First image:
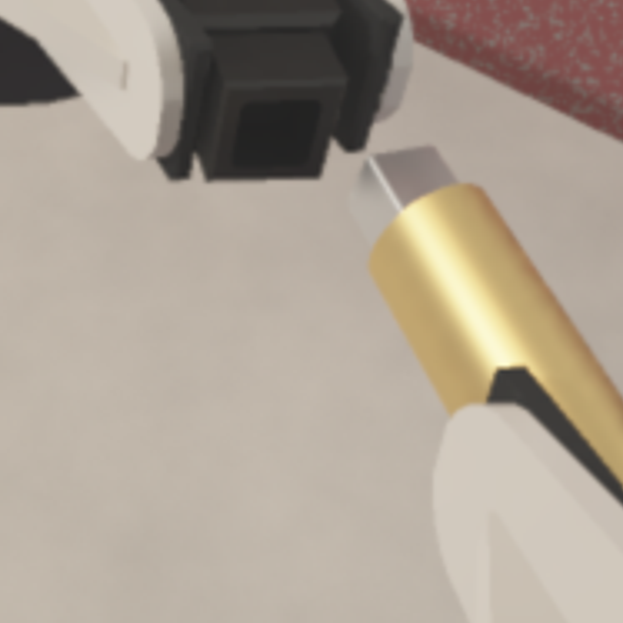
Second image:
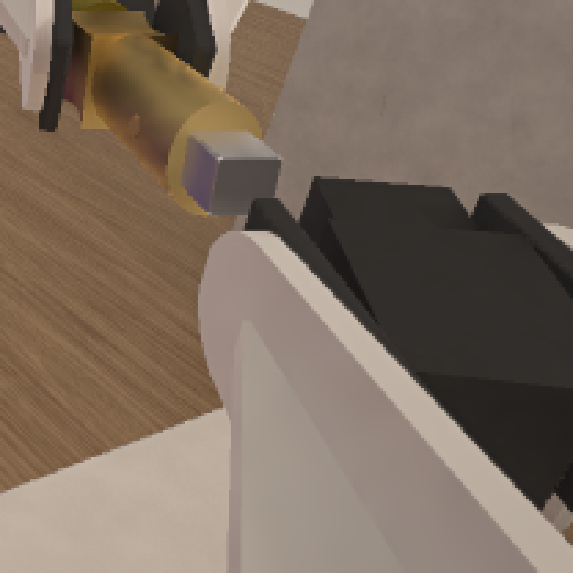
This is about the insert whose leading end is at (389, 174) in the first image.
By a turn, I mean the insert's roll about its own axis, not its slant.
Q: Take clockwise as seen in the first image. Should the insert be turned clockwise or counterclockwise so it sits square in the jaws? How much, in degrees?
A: Counterclockwise, 1°
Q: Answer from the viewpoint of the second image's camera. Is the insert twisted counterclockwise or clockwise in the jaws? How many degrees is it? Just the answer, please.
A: Counterclockwise, 1°
